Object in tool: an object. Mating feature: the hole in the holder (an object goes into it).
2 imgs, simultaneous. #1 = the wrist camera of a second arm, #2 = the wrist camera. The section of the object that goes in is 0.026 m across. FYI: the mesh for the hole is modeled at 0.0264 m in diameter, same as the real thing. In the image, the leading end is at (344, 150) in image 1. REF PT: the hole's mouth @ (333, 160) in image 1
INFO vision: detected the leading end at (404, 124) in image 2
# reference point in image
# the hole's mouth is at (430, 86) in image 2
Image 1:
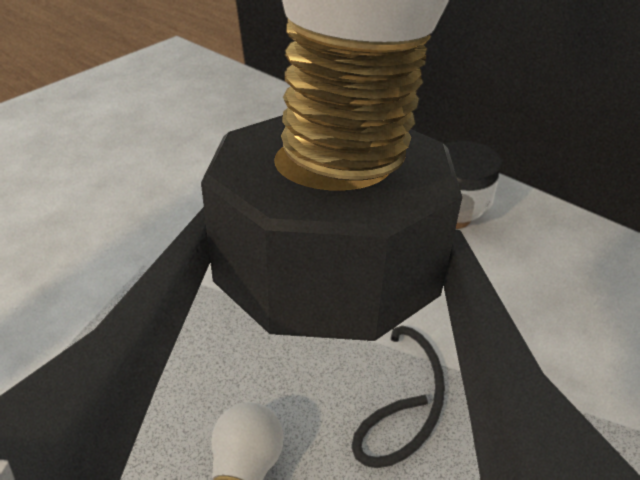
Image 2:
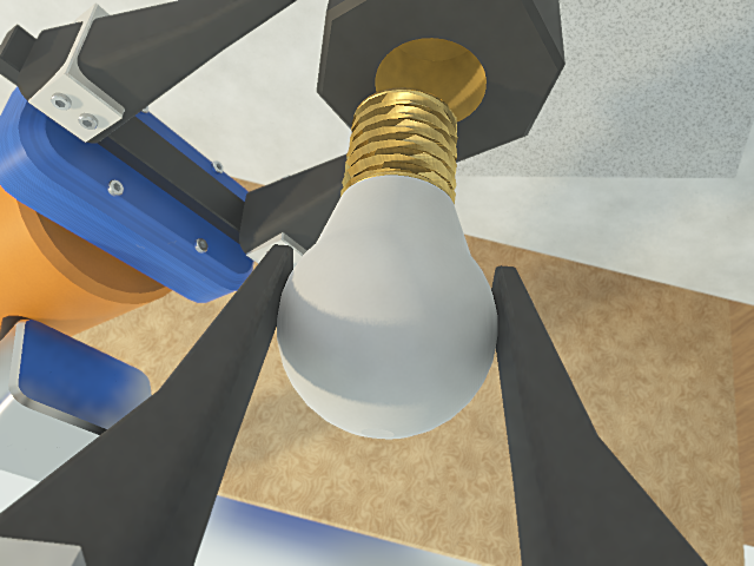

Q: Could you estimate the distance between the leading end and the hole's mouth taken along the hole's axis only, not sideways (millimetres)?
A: 7 mm
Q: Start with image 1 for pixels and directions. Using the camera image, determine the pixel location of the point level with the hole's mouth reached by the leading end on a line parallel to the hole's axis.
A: (342, 178)
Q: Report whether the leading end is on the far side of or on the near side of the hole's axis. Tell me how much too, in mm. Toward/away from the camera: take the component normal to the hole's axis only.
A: near side, 8 mm
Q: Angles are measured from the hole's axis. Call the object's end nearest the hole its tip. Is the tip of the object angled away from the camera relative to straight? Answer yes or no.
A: yes
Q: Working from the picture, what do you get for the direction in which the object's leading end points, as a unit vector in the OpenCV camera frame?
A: [-0.08, 0.79, 0.61]
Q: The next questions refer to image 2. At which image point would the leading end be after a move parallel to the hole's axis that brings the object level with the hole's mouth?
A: (406, 105)
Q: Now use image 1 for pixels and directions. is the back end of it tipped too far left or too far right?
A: right
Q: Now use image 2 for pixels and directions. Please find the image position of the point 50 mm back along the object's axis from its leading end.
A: (388, 308)
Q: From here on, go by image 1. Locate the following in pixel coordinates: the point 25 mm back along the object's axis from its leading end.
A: (359, 23)
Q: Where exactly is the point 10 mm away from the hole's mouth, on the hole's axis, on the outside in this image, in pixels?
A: (335, 118)
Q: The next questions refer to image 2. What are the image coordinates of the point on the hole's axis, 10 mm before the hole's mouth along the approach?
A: (428, 115)
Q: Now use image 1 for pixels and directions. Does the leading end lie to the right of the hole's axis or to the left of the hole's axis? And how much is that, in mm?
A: right, 2 mm
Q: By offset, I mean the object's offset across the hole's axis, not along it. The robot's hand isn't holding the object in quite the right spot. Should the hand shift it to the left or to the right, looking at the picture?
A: It should shift it to the left.
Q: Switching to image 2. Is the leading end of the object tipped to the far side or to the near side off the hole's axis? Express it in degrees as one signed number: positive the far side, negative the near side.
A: -3
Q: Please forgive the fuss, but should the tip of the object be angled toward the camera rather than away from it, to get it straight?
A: No
